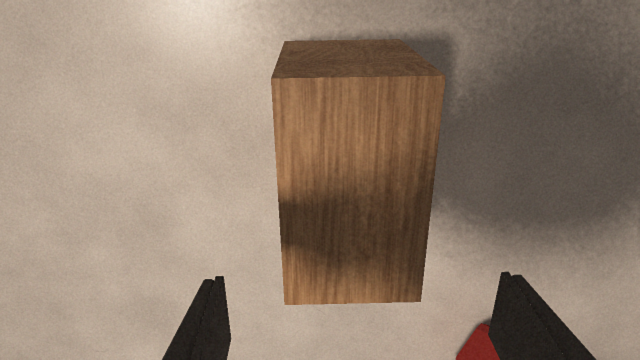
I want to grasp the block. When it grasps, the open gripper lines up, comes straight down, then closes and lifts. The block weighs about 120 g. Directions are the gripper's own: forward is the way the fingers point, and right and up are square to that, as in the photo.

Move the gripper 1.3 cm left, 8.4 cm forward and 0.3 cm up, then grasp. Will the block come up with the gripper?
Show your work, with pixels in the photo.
Open fingertips: [229, 150] and [378, 148]
Their height above the table: 1.7 cm
Way in: a finger hits the block at [408, 181].
Answer: No
